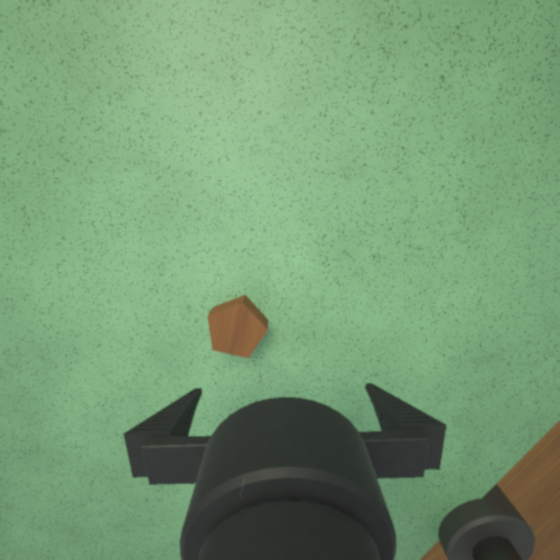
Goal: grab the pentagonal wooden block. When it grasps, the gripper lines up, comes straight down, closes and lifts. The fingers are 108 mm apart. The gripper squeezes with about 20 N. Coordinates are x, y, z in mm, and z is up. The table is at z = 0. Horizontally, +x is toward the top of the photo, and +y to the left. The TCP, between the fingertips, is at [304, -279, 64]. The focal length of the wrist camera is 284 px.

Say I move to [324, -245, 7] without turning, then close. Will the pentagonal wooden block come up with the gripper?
Yes.

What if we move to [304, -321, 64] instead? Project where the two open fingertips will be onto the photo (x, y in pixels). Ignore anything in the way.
[265, 390] and [428, 386]
